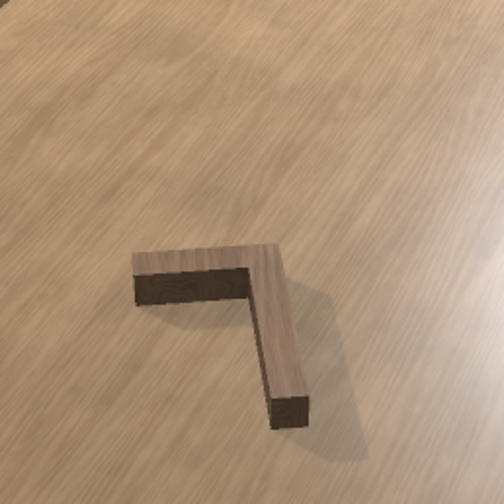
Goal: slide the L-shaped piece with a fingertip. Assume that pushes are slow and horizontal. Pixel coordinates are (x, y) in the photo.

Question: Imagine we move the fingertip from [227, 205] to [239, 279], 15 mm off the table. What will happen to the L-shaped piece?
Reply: It slides along with almost no turn.
